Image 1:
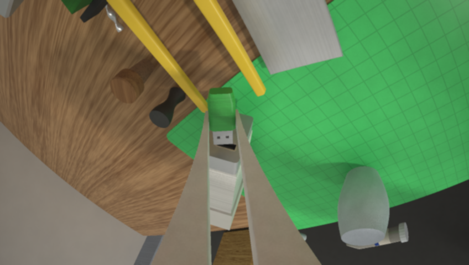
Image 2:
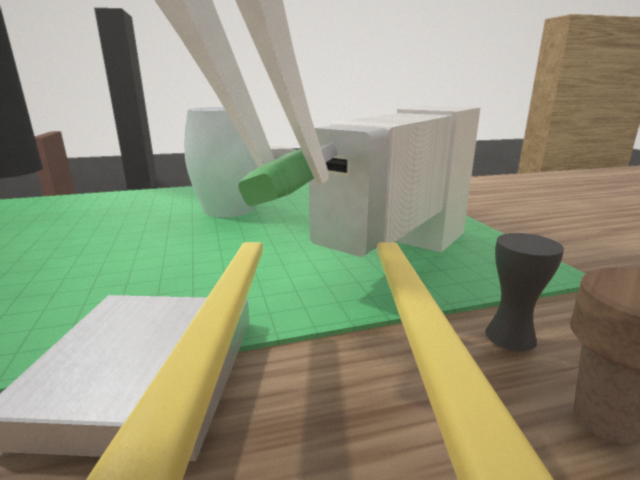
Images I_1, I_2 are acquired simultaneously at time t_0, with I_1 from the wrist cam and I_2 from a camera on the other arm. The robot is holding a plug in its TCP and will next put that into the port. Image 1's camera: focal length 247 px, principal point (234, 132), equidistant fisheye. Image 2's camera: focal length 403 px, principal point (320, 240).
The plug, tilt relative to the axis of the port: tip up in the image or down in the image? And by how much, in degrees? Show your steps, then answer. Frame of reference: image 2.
Tip at (321, 153)
30 mm back along its center line: (270, 182)
If it were straight, that would be at (258, 167)
The difference has a component of 17.6 px down in the image
At about 3.61 px/mm, that's 17.6 / 3.61 = 4.9 mm
Its back end leans asin(4.9 / 30) = 9° that way, so its tip points up in the image
Answer: 9 deg up
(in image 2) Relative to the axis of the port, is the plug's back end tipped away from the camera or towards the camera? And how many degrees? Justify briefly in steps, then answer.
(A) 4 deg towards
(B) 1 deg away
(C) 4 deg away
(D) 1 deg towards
If it were straight, the plug would be seen about 37° from end-on
It's seen about 33° from end-on
Its back end leans 37 - 33 = 4° towards the camera, so its tip points away from the camera
Answer: A
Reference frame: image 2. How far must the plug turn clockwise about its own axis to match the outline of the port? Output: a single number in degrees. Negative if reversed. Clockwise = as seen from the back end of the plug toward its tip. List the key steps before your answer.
Across its tip, its midline runs from (319, 146) to (324, 159)
Matched to the port, that would run from (321, 146) to (322, 159)
So it's rolled about 20° counterclockwise
Answer: 20
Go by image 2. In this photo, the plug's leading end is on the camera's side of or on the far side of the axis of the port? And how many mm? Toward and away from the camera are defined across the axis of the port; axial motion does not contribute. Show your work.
Image 2: tip at (321, 153), port at (333, 164)
Image 1: tip at (223, 142), port at (226, 145)
Let g be the gap along the axis, d the offset away from image 2's camera, and s the offset downward in image 2
s ≈ -4.8 mm
In image 2 it looks 2.8 mm out along the axis: 0.59 g + 0.81 d + 0.02 s = 2.8
In image 1 it looks -2.3 mm across the axis (right is positive): 1.0 d - 0.06 s = -2.3
Solving: g = 8.5 mm, d = -2.6 mm
Answer: 2.6 mm to the camera's side
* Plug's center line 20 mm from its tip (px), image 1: (221, 115)
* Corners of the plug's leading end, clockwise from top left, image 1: (213, 140), (232, 139), (233, 144), (213, 145)
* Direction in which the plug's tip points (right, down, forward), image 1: [0.01, 0.79, 0.62]
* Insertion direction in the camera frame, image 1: [-0.08, 0.68, 0.73]
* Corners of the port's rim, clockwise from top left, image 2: (319, 155), (347, 159), (347, 173), (319, 169)
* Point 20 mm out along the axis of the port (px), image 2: (297, 174)
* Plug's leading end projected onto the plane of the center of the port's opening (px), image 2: (335, 149)
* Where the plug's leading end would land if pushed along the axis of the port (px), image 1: (222, 150)
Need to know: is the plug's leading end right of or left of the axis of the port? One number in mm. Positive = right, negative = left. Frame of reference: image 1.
-2.4
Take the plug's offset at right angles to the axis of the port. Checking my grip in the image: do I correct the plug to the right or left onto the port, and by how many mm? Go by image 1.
Right, 2.4 mm
